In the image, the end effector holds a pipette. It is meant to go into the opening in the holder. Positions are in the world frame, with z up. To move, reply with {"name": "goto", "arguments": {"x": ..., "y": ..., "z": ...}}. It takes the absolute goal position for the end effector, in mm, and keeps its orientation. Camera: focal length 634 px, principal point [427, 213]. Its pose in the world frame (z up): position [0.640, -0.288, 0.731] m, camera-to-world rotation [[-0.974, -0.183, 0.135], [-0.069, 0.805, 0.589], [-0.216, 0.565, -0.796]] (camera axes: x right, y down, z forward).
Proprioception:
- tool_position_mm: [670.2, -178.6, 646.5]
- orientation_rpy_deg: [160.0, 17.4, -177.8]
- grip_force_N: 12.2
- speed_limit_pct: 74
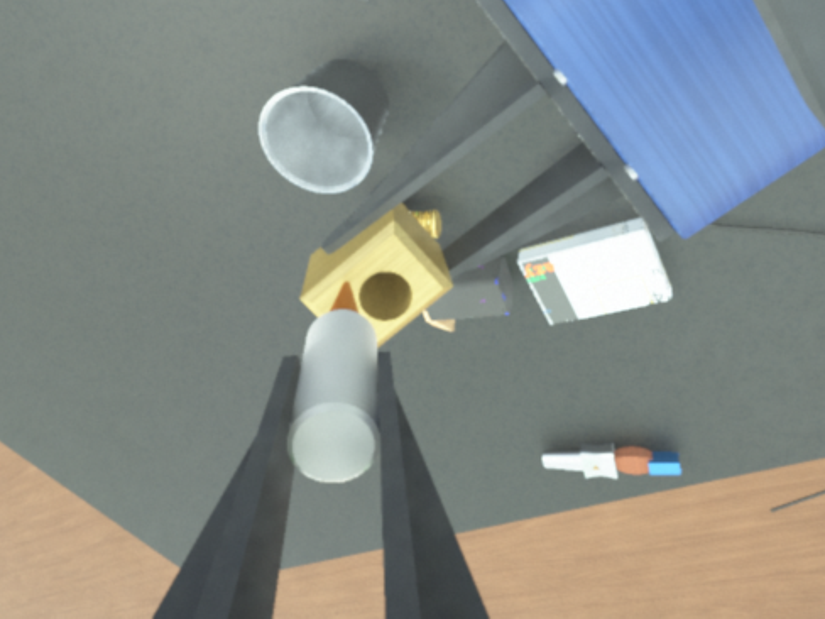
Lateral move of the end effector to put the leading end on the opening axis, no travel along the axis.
{"name": "goto", "arguments": {"x": 658.8, "y": -174.2, "z": 644.8}}

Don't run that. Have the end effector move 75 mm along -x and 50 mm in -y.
{"name": "goto", "arguments": {"x": 595.2, "y": -228.6, "z": 646.5}}

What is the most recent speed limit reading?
74%
